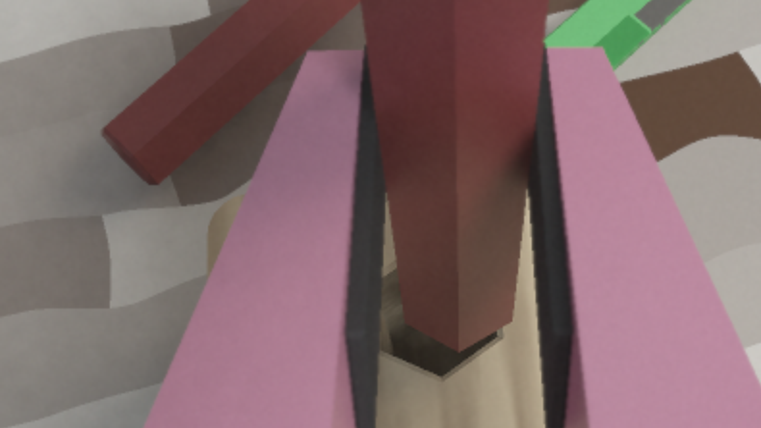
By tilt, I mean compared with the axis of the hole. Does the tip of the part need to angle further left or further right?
Further right
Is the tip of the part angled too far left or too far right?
Too far left
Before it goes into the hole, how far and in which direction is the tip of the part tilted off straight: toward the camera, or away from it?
2° toward the camera
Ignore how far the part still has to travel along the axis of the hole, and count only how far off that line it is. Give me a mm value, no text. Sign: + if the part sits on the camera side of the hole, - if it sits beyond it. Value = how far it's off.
0.7
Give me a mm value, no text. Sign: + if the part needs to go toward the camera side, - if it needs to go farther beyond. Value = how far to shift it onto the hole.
-0.7
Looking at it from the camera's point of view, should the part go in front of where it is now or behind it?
behind
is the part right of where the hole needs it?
yes
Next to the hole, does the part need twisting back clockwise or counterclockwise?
counterclockwise
